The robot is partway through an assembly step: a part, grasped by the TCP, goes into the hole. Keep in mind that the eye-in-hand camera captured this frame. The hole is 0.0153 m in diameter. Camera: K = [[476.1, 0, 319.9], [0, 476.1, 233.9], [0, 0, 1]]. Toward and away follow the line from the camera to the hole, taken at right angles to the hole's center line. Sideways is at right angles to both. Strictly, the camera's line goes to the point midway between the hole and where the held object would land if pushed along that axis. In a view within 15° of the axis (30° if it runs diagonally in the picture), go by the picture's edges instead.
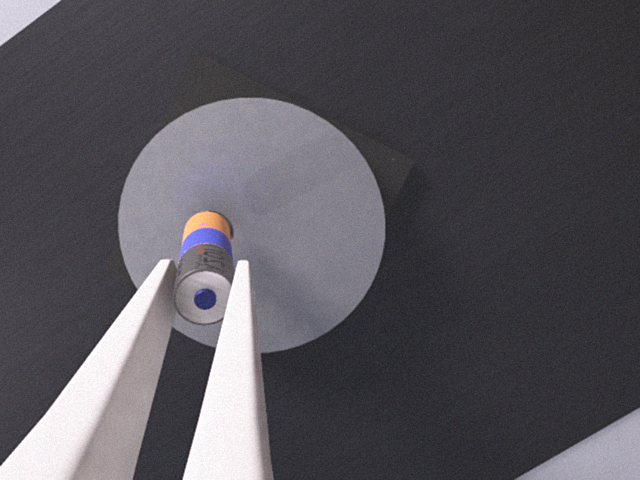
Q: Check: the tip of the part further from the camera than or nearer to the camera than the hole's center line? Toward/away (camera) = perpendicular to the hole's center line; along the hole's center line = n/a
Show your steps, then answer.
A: Tip at (207, 232), hole at (211, 232)
Gap along the axis ≈ 10.8 mm
Pushed straight in, it lands at (212, 224)
Its miss has a component of 7.5 px nearer to the camera
Scale that way ≈ 2.76 px/mm
Offset = 7.5 / 2.76 = 2.7 mm
Answer: nearer
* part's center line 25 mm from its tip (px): (206, 259)
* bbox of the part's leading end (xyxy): [184, 211, 229, 253]
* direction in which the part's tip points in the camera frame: [-0.21, -0.30, 0.93]
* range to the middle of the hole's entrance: 17.0 cm
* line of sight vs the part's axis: 17°
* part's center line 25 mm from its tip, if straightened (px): (193, 257)
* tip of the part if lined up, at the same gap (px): (206, 241)
